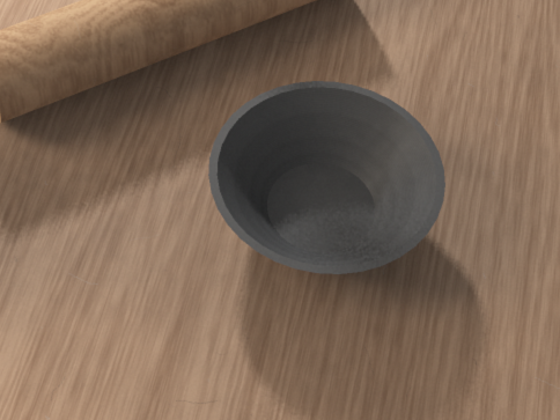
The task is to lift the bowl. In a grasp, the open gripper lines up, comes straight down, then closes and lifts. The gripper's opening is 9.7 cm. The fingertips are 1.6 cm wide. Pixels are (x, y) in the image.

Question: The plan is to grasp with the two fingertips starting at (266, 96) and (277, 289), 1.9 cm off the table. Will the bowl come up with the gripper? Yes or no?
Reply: Yes
